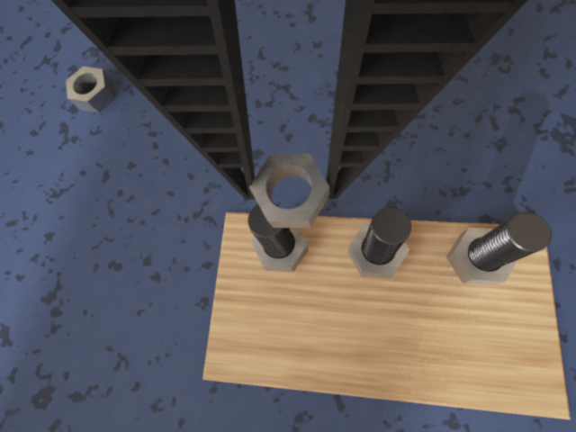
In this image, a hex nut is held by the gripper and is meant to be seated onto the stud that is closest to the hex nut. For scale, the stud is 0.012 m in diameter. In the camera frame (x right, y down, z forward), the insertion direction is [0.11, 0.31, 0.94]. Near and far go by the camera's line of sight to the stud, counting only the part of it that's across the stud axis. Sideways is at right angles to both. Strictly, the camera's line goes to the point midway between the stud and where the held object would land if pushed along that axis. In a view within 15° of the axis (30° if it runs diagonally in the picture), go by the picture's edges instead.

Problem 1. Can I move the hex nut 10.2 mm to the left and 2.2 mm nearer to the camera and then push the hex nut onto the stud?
No. Tilt the hex nut's top 3° to the right and 5° further from the camera, pivoting on its lower end. Then make that move, and push it straight on.
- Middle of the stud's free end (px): (265, 219)
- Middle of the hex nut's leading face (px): (292, 196)
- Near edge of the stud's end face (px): (272, 235)
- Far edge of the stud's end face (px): (259, 203)
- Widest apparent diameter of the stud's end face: 37 px
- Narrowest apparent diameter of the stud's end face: 35 px
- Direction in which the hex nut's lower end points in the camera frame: [0.12, 0.21, 0.97]
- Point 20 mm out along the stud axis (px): (252, 195)
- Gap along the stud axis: 3.7 mm
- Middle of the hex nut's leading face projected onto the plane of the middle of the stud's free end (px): (293, 200)
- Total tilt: 6°
